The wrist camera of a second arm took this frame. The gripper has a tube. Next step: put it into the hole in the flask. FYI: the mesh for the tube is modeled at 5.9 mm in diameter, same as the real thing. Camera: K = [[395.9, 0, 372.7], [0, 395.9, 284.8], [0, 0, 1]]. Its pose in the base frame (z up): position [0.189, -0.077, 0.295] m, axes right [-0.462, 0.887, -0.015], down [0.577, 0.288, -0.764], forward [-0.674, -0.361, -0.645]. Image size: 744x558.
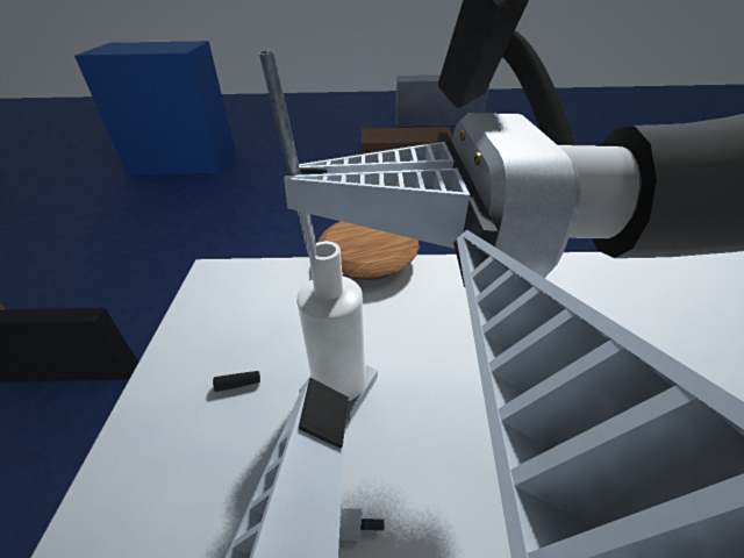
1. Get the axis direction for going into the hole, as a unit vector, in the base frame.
[0.00, 0.00, -1.00]

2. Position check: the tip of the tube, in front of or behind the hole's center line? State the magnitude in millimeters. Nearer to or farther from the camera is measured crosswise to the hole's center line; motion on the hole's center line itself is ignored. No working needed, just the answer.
in front, 5.1 mm

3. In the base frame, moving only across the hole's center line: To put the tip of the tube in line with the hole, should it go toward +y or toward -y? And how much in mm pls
+y, 2.1 mm

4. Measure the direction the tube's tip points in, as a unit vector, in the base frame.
[-0.09, 0.02, -1.00]

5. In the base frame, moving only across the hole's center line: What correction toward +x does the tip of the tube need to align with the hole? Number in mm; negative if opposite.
-8.1

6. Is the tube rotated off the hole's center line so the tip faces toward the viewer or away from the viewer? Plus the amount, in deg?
away, 4°

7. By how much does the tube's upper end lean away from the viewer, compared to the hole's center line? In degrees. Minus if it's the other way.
-4

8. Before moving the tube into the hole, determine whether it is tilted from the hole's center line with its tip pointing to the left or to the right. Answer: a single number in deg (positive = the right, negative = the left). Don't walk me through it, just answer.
+4

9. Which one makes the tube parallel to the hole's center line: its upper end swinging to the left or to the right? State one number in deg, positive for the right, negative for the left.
+4
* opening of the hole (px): (324, 250)
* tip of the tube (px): (313, 253)
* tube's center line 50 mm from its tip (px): (294, 174)
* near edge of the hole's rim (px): (325, 257)
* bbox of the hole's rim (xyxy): [312, 243, 335, 257]
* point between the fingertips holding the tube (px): (288, 186)
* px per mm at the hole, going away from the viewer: 1.0
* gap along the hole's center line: 2.3 mm
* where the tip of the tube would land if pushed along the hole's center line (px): (313, 256)
